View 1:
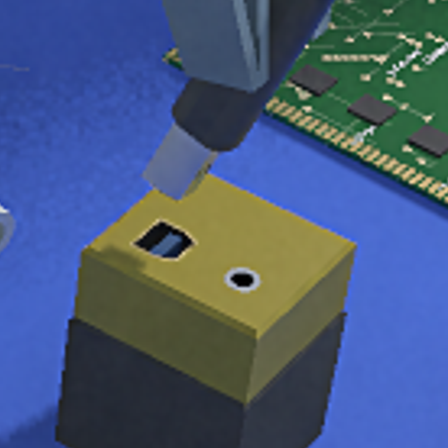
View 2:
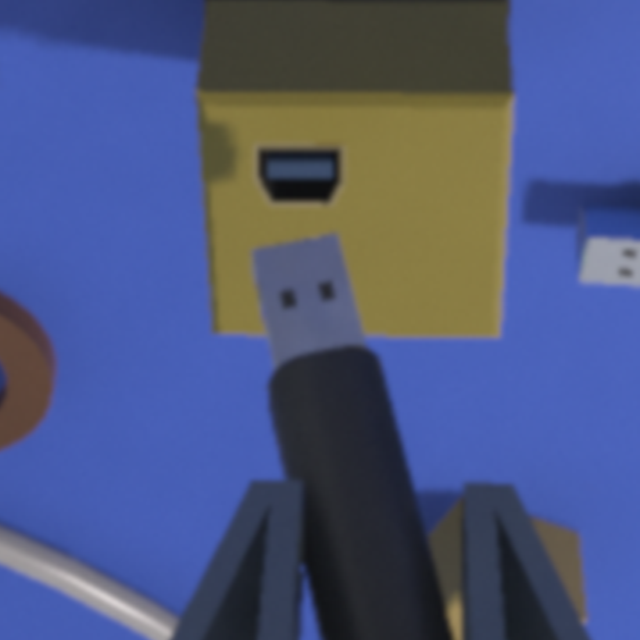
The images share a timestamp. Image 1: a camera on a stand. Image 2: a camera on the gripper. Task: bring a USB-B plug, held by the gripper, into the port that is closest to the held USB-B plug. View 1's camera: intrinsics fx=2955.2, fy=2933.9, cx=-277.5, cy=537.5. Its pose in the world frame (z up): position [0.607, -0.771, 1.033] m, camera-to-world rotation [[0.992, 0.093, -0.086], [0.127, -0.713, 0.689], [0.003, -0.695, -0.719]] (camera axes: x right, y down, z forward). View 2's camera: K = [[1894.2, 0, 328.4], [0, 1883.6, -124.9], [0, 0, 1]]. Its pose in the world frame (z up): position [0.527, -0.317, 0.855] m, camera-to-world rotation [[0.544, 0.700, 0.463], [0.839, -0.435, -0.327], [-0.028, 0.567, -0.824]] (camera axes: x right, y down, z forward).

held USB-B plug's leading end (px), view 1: (169, 183)
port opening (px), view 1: (165, 241)
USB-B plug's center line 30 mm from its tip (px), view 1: (260, 41)
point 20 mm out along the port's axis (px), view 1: (179, 146)
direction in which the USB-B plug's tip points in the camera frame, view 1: [-0.37, 0.66, 0.66]
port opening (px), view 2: (300, 175)
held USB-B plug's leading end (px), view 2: (294, 258)
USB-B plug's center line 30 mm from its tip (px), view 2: (370, 575)
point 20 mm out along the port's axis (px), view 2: (290, 330)
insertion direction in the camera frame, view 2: [0.03, -0.57, 0.82]
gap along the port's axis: 12.0 mm
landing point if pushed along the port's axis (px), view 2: (299, 169)
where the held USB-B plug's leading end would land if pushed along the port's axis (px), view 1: (161, 239)
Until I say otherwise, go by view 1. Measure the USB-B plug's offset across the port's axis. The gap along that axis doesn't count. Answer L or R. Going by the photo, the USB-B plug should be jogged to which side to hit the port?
R
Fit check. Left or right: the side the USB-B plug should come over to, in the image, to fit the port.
Right
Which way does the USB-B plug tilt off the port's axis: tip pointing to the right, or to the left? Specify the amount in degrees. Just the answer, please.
left, 21°
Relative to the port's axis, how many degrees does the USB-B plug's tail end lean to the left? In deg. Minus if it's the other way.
-21
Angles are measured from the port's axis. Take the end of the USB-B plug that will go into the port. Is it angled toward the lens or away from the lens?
Toward the lens
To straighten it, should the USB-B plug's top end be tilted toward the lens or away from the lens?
Toward the lens, 5 degrees.
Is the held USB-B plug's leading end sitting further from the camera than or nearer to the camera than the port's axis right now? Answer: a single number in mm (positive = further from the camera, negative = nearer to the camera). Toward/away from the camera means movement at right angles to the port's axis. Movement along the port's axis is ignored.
+0.4
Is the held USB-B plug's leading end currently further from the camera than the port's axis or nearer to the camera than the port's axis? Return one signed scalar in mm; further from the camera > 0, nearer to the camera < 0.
+0.4
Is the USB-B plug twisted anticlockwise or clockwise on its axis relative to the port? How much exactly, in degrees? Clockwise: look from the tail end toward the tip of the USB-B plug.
0°
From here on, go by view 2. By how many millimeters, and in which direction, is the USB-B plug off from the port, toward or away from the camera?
0.8 mm toward the camera
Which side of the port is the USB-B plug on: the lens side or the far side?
the lens side
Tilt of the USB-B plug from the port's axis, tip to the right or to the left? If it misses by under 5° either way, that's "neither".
left
